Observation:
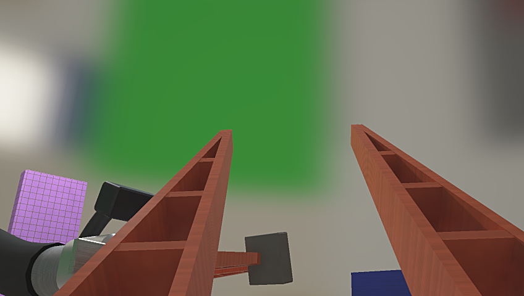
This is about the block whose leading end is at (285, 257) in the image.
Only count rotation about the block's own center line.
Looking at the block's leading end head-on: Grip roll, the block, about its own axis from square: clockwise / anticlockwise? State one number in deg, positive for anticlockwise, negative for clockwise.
14.0

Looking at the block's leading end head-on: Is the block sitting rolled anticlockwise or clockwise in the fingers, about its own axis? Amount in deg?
anticlockwise, 14.0 degrees

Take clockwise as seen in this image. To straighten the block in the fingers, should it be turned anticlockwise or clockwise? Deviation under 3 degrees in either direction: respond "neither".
clockwise

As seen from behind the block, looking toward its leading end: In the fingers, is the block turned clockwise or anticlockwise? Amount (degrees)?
clockwise, 14.0 degrees
